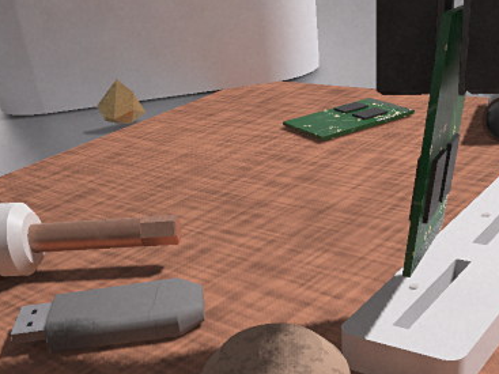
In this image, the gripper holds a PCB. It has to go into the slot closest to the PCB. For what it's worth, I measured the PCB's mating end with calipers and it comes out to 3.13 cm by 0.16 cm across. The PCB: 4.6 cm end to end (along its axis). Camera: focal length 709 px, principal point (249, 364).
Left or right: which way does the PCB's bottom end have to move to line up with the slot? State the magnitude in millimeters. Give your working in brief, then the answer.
Lower end at (423, 249), slot at (434, 291)
Gap along the axis ≈ 12.2 mm
Pushed straight in, it lands at (422, 300)
Its miss has a component of 11.3 px left
Scale that way ≈ 4.64 px/mm
Offset = 11.3 / 4.64 = 2.4 mm
Final answer: Right, 2.4 mm
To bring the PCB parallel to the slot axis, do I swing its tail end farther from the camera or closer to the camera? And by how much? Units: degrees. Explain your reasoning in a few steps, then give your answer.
Lower end at (423, 249)
30 mm back along its center line: (448, 100)
If it were straight, that would be at (426, 103)
The difference has a component of 3.5 px farther from the camera
At about 1.48 px/mm, that's 3.5 / 1.48 = 2.4 mm
Its tail end leans asin(2.4 / 30) = 5° that way, so its lower end points closer to the camera
Final answer: Closer, 5°
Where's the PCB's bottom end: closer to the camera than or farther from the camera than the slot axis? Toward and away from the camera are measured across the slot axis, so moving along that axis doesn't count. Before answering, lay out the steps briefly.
Lower end at (423, 249), slot at (434, 291)
Gap along the axis ≈ 12.2 mm
Pushed straight in, it lands at (422, 300)
Its miss has a component of 9.0 px closer to the camera
Scale that way ≈ 2.23 px/mm
Offset = 9.0 / 2.23 = 4.0 mm
Final answer: Closer
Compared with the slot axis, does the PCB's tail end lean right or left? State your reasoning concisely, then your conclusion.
Lower end at (423, 249)
30 mm back along its center line: (448, 100)
If it were straight, that would be at (426, 103)
The difference has a component of 21.6 px right
At about 5.52 px/mm, that's 21.6 / 5.52 = 3.9 mm
Its tail end leans asin(3.9 / 30) = 7° that way, so its lower end points left
Final answer: Right
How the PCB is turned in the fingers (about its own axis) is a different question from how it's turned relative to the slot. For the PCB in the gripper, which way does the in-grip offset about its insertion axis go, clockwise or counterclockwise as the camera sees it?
clockwise
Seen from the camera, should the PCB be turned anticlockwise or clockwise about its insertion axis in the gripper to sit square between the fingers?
Anticlockwise
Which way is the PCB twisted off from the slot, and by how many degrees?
Counterclockwise, 12°
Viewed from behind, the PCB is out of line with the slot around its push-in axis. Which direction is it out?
Counterclockwise
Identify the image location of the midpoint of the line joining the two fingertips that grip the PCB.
(453, 88)
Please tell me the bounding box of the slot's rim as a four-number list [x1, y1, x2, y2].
[391, 258, 471, 329]
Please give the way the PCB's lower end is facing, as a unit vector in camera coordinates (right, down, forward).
[-0.03, 0.85, 0.52]
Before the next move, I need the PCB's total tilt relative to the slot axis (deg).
9°
